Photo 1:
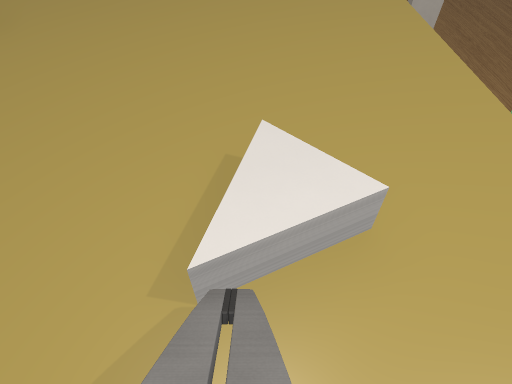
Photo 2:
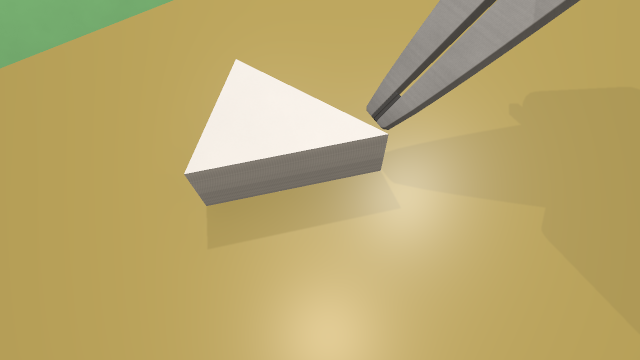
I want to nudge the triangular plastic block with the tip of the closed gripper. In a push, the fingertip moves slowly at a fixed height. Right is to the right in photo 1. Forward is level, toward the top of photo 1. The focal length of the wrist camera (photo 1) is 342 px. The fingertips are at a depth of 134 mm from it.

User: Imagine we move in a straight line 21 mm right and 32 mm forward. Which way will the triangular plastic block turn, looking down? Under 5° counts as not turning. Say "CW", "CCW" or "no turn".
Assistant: CW

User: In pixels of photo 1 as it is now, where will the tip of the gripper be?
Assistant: (282, 226)

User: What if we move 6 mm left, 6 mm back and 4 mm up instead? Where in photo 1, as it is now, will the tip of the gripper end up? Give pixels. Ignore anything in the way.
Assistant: (215, 305)

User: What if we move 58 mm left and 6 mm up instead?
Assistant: (77, 287)
